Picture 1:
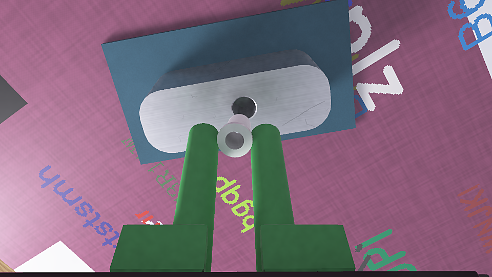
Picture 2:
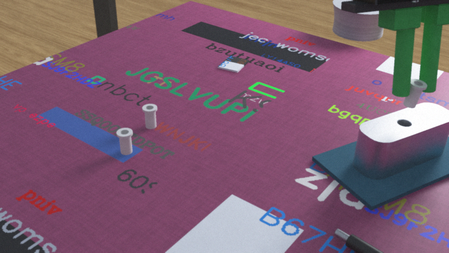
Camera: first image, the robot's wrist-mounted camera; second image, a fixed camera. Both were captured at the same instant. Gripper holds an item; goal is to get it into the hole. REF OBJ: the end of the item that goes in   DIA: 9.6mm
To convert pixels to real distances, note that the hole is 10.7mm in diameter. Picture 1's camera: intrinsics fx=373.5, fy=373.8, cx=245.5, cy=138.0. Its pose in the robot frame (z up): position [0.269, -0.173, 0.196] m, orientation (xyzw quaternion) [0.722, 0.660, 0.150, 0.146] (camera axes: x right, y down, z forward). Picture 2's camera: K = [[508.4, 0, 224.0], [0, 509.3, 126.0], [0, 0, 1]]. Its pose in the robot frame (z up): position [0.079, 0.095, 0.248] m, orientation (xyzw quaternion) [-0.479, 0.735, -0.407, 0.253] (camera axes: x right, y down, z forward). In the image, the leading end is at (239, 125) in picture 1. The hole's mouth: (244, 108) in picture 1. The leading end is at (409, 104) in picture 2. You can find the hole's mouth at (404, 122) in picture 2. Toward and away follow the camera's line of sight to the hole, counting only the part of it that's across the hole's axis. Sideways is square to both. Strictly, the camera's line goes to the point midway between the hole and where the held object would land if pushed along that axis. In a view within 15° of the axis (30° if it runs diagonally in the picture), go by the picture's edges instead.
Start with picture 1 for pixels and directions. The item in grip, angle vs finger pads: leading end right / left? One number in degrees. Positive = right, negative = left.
5.5
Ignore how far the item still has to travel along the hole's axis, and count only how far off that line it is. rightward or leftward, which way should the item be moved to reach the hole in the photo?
rightward
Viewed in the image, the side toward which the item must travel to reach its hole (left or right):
Right
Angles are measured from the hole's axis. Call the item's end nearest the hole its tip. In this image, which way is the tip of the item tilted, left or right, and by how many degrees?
Right, 5.3 degrees
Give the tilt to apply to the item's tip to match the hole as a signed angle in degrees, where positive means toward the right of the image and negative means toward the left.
-5.3°
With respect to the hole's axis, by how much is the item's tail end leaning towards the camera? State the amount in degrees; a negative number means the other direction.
5.8
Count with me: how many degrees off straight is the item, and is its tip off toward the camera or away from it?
5.8 degrees, away from the camera.
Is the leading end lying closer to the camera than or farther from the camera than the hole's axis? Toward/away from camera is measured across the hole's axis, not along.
farther
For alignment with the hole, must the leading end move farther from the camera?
no
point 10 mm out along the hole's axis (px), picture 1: (244, 116)
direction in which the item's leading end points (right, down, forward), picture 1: [0.07, -0.32, 0.95]
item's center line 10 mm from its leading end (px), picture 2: (413, 94)
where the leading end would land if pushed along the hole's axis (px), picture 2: (405, 121)
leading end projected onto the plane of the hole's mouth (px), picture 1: (239, 112)
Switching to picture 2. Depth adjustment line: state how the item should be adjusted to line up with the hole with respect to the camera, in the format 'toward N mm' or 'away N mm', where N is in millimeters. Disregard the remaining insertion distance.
toward 3.0 mm
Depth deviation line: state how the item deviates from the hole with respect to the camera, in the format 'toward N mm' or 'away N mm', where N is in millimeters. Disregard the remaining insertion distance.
away 3.0 mm
